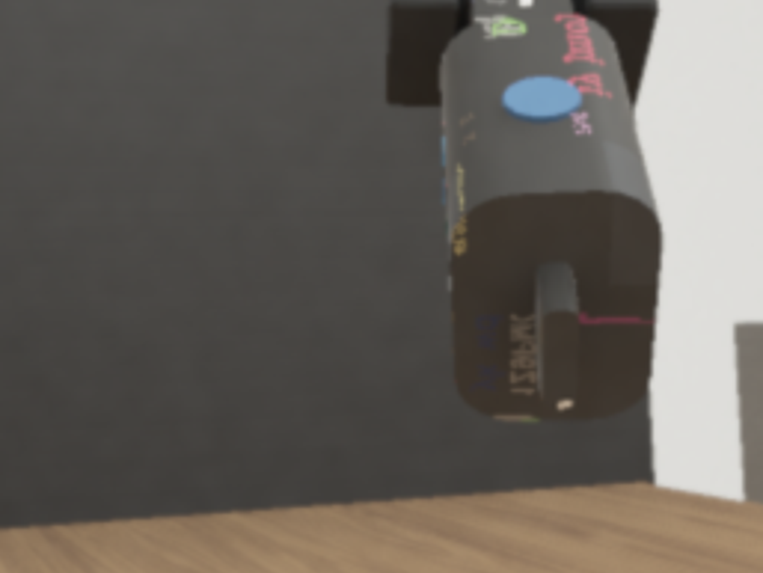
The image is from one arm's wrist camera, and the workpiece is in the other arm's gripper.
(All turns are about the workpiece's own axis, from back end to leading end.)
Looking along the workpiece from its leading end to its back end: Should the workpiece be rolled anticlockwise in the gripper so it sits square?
no
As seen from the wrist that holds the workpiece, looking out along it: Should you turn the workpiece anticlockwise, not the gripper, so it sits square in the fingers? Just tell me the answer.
yes
